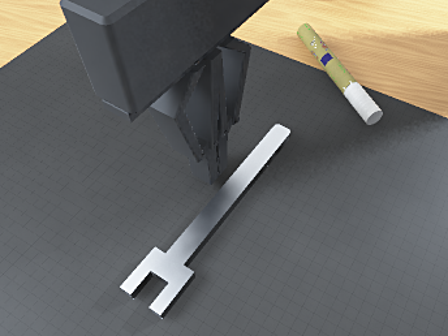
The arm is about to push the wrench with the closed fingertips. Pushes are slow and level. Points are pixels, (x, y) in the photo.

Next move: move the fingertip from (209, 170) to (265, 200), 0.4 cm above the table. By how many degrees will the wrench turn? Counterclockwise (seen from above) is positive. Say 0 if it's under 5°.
-27
